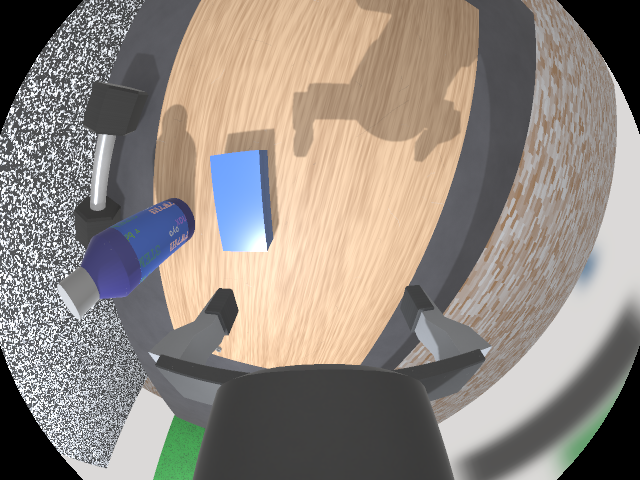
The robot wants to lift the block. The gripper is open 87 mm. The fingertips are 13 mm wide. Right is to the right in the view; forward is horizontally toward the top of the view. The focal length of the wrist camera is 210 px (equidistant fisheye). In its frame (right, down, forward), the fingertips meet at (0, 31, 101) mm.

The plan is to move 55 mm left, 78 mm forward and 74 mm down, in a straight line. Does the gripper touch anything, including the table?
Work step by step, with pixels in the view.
Path of the gripper's tip: (319, 302) to (243, 145)
Height above the table: 116 mm to 42 mm
Nothing is in the way.
Answer: No

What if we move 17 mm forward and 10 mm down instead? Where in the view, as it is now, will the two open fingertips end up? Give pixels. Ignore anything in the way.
(235, 262) and (402, 259)

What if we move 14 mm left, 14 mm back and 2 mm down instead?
(220, 314) and (371, 315)

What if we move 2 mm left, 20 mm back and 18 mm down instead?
(248, 306) and (383, 305)

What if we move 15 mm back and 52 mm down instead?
(262, 272) and (376, 270)

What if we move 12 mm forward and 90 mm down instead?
(268, 221) and (368, 220)

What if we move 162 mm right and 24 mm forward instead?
(509, 253) and (559, 248)

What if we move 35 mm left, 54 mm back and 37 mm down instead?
(224, 319) and (329, 322)

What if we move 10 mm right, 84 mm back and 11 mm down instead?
(278, 369) and (385, 365)
